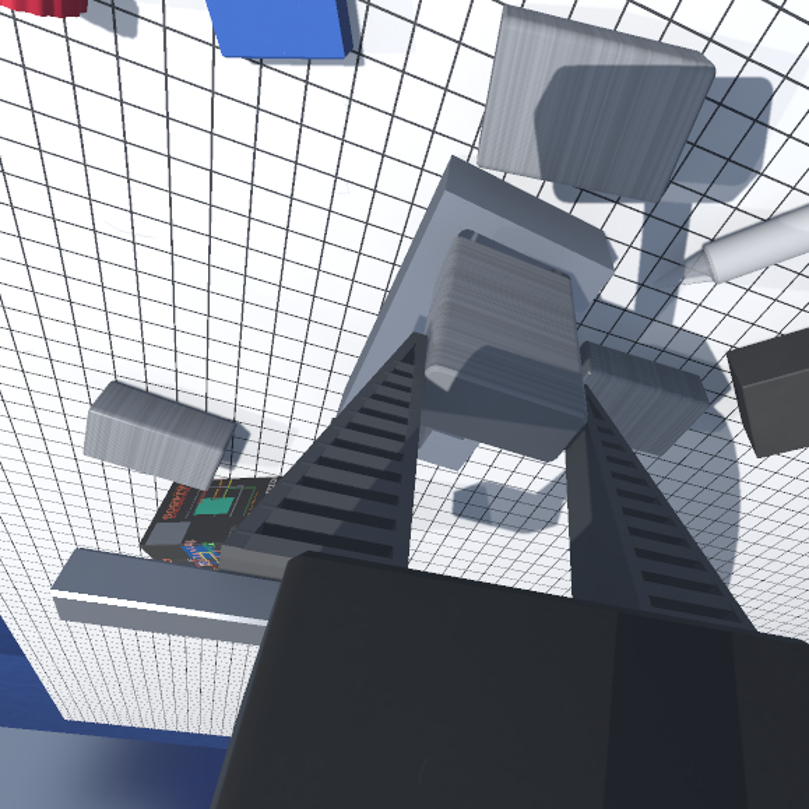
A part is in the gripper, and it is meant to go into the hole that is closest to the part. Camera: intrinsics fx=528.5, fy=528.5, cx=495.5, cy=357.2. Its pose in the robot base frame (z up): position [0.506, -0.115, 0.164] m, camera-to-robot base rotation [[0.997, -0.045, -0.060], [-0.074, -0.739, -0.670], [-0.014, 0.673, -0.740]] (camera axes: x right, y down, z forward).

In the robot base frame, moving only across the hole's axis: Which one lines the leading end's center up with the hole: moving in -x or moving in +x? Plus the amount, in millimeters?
0 mm
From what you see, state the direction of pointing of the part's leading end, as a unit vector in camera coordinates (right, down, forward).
[0.04, -0.67, 0.74]
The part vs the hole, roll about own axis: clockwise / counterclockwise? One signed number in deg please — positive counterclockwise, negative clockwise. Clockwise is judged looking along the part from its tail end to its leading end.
4
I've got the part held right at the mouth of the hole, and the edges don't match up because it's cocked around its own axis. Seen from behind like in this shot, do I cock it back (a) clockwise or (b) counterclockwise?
a
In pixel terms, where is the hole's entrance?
(505, 277)
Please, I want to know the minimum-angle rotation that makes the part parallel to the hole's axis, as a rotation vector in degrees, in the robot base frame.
[1, 1, 0]
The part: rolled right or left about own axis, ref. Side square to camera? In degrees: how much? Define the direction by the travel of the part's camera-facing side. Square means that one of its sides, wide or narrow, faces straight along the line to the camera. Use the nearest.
Right, 21 degrees
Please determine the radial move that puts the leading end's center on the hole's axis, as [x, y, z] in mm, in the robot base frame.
[0.4, -3.1, 0.0]
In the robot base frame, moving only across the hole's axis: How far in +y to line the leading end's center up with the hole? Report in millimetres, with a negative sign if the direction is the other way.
-3
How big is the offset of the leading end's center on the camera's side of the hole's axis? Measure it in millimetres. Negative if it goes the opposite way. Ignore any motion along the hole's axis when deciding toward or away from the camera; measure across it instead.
3
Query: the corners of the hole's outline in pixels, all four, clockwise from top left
(462, 226), (574, 277), (542, 322), (436, 277)
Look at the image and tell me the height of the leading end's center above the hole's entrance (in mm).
7 mm
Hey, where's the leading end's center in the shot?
(503, 282)
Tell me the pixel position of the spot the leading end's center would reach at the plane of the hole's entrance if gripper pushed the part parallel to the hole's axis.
(503, 268)
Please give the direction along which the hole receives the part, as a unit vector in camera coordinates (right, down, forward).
[0.01, -0.67, 0.74]
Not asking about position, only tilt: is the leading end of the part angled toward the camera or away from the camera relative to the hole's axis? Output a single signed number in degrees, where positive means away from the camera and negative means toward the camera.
0
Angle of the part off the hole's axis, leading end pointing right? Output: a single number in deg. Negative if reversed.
1
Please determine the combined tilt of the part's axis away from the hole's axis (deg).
2 degrees
